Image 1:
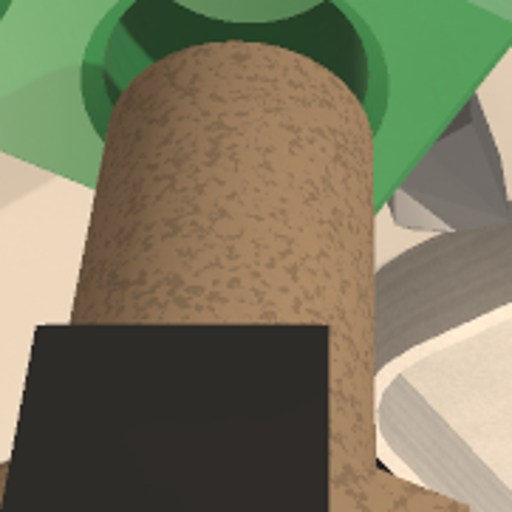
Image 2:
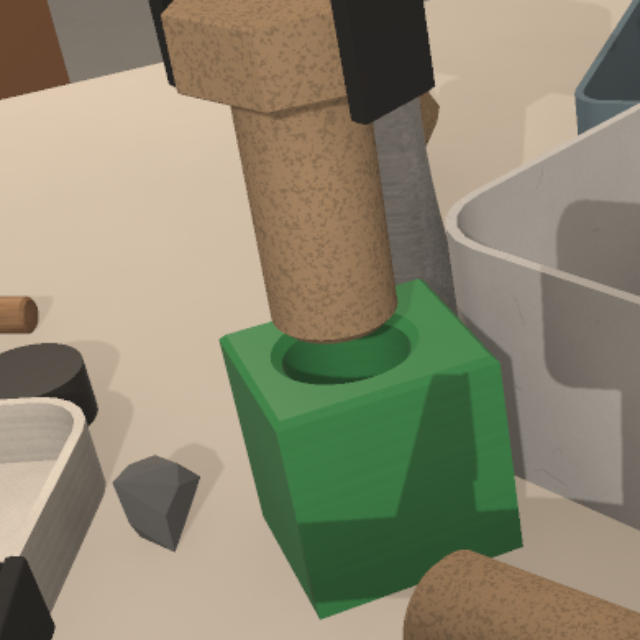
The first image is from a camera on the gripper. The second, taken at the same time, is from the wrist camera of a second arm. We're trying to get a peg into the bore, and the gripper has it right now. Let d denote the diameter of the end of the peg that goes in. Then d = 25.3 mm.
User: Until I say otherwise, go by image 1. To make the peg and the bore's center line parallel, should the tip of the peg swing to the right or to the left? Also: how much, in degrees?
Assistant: 1° left
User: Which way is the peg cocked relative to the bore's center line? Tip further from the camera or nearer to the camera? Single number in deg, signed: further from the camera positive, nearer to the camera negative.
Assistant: 1
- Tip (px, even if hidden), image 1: [241, 135]
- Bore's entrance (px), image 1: [235, 88]
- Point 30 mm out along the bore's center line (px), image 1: [218, 314]
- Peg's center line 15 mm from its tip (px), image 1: [231, 244]
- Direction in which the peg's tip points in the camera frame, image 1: [0.02, -0.53, 0.85]
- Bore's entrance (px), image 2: [345, 345]
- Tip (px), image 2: [336, 317]
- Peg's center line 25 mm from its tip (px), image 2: [317, 202]
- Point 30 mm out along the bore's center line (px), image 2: [318, 210]
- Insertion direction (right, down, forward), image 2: [0.08, 0.82, 0.57]
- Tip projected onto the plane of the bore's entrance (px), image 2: [342, 347]
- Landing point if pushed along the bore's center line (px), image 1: [244, 88]
